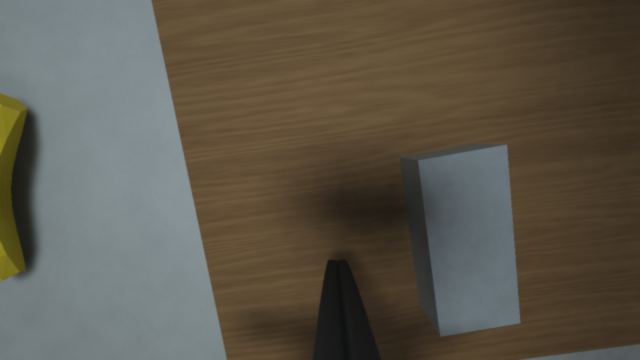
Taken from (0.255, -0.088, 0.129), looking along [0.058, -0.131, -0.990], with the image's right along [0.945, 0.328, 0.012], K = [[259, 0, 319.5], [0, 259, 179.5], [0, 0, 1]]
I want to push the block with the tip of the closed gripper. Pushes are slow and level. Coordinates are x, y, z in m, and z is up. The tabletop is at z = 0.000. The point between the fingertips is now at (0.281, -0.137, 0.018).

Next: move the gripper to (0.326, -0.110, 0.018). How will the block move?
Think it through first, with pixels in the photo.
The push goes from (336, 264) to (449, 243).
In the photo, it goes mostly right.
The center of mass is at (456, 235). Projected to the push's height, it's at (464, 240).
The push's line passes through the center of mass.
Pushing right, through the center of mass, slides it with almost no turn.
Answer: It slides along with almost no turn.
